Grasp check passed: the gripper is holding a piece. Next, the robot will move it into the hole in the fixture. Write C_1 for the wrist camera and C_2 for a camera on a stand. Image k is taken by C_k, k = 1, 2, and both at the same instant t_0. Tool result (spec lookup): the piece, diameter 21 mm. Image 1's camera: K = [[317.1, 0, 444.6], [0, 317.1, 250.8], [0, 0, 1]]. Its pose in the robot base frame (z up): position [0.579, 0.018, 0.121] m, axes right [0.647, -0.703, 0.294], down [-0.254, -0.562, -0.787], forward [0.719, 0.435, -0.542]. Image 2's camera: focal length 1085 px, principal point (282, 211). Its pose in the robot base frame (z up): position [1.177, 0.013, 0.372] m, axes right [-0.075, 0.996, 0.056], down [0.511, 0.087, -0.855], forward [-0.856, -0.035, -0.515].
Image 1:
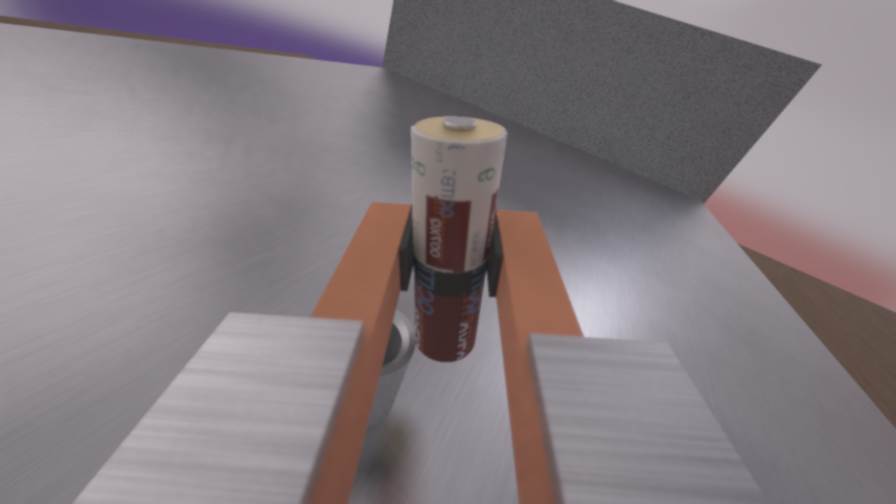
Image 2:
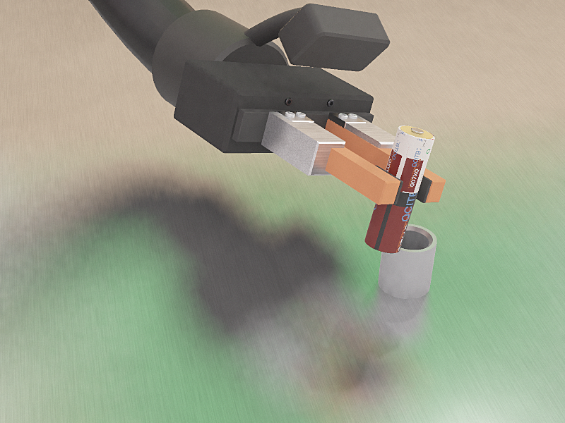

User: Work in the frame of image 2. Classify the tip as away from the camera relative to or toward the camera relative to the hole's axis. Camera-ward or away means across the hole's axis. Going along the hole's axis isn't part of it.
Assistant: Toward
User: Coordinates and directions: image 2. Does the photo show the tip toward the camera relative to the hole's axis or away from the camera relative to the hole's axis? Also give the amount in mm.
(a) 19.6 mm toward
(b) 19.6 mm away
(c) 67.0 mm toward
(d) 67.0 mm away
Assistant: a
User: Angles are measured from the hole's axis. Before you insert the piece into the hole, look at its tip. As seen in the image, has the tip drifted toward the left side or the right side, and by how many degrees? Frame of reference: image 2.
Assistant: The left side, 9 degrees
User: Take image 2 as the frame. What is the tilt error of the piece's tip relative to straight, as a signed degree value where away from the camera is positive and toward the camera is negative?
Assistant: -12°
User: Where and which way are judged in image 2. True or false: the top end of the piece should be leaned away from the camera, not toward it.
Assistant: False
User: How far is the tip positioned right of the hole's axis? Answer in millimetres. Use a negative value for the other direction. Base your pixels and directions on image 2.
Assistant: -15.6
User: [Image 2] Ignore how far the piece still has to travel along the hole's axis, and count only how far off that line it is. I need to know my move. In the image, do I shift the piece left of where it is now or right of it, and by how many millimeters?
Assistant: Right of it, 15.6 mm
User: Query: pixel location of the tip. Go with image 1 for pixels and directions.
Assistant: (445, 337)
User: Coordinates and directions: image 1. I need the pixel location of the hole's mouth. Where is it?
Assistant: (370, 334)
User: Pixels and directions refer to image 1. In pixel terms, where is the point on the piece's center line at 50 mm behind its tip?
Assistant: (453, 208)
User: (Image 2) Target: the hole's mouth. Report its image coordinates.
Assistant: (410, 237)
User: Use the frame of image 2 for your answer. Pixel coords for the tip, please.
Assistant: (382, 245)
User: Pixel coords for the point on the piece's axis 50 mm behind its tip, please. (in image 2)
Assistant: (406, 165)
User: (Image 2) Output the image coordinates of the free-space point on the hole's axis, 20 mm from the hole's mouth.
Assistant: (414, 208)
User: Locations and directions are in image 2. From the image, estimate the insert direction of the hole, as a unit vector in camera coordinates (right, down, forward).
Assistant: [-0.06, 0.86, 0.52]
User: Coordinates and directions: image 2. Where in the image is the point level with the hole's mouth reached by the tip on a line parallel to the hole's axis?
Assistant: (381, 251)
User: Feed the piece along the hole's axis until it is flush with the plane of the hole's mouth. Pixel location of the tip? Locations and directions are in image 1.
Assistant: (441, 344)
